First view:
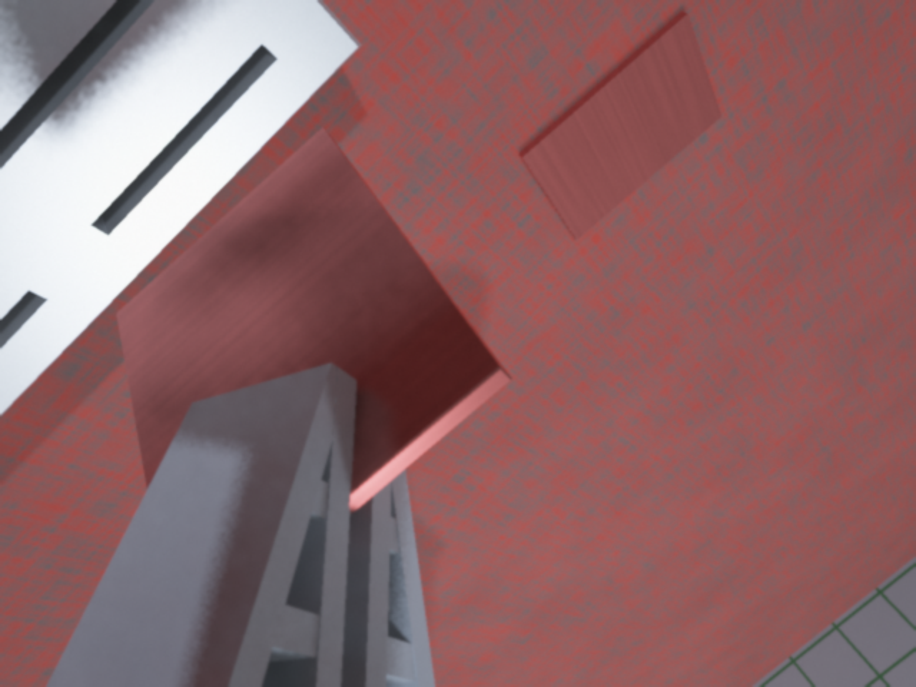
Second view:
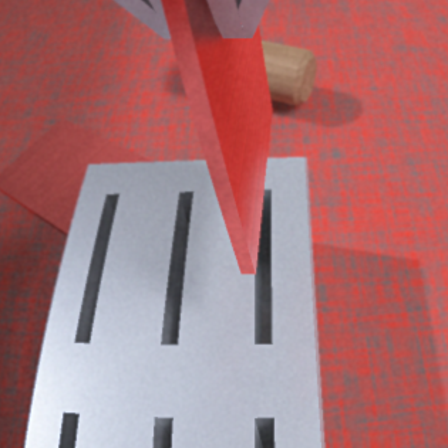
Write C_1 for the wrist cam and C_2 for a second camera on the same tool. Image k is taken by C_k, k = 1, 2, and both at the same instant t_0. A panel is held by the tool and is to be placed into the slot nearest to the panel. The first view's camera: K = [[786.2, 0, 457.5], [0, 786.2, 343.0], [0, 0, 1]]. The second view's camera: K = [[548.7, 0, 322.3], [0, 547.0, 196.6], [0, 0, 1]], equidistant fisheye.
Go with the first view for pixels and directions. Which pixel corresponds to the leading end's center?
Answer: (223, 226)

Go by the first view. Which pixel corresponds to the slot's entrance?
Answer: (182, 143)

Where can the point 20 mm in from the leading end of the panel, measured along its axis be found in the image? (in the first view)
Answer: (256, 305)

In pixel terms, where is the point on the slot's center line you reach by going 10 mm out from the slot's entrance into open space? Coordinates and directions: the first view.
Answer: (197, 173)

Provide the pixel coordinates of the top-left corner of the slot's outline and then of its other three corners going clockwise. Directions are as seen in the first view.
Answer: (261, 43), (278, 58), (108, 236), (89, 225)

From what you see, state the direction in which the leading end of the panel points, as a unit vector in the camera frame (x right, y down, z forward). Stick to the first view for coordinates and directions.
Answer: [-0.40, -0.58, 0.71]

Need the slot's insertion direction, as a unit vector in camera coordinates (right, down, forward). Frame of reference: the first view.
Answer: [-0.45, -0.62, 0.65]

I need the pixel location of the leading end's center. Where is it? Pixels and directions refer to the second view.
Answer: (258, 183)

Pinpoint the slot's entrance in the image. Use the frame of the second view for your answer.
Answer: (263, 259)

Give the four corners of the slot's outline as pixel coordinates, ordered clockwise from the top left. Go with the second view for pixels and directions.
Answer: (256, 189), (271, 189), (272, 344), (254, 344)

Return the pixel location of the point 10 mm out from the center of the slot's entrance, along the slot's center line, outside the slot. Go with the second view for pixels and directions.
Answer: (260, 231)

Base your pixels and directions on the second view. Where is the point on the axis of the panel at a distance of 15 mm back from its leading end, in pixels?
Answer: (245, 119)

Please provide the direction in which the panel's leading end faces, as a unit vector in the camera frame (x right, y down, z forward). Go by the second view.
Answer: [0.06, 0.65, 0.76]

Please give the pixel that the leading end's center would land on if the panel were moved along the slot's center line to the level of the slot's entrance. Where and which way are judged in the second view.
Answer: (265, 260)

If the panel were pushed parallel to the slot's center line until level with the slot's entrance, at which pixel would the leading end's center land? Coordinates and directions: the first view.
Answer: (184, 145)

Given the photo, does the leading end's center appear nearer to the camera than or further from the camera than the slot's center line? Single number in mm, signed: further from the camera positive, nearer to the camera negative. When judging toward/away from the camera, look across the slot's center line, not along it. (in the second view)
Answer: -0.2

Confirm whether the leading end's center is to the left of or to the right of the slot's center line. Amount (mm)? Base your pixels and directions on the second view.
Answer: 0.5 mm right

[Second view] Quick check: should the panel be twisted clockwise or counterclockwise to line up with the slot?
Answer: counterclockwise

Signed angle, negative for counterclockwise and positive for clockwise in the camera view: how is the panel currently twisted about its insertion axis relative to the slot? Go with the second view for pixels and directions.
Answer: 4°
